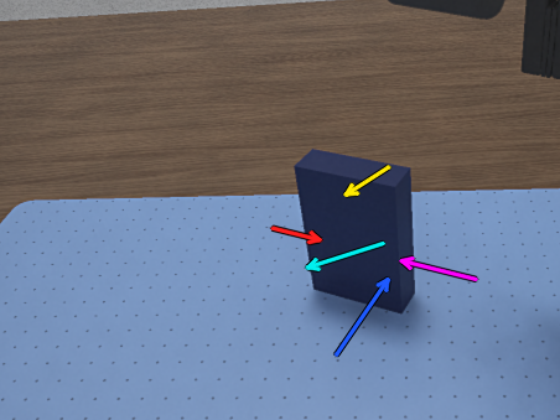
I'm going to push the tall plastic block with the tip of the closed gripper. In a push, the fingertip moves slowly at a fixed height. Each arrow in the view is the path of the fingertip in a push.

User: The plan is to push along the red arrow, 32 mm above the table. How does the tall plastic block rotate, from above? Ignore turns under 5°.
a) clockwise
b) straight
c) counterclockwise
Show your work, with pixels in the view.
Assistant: The push goes from [272, 228] to [319, 239].
In the view, it goes mostly right.
The center of mass is at [358, 233]. Projected to the push's height, it's at [359, 249].
The push's line passes through the center of mass.
Pushing right, through the center of mass, slides it with almost no turn.
Answer: b
